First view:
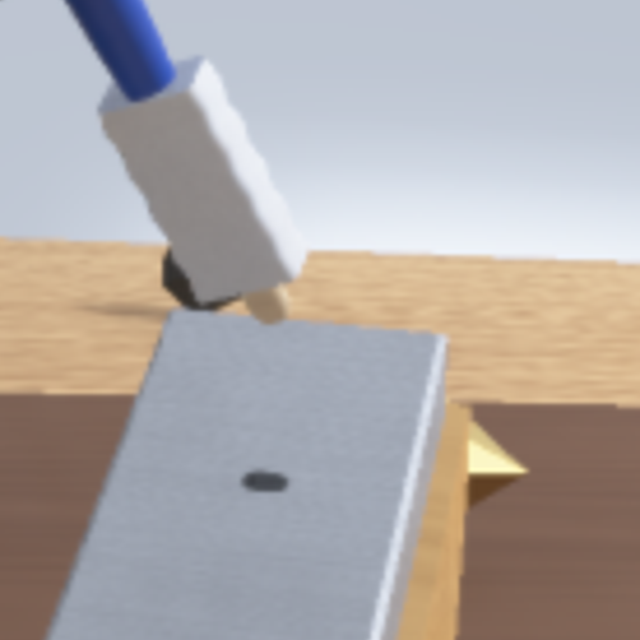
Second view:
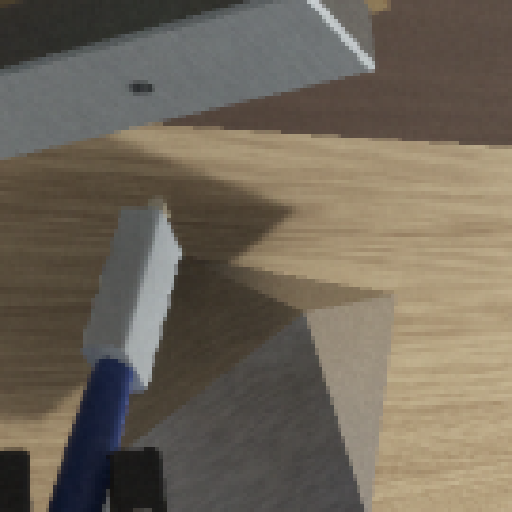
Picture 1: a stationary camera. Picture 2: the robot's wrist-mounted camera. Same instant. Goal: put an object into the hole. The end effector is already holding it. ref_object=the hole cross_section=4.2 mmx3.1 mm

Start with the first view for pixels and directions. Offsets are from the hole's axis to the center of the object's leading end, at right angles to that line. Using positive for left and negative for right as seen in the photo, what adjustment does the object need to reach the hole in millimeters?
+1 mm
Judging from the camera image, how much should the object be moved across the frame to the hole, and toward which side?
1 mm toward the left
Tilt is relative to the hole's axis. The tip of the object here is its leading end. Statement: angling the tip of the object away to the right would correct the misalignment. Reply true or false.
false
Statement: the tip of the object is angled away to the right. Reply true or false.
true
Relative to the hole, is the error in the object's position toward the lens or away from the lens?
Away from the lens
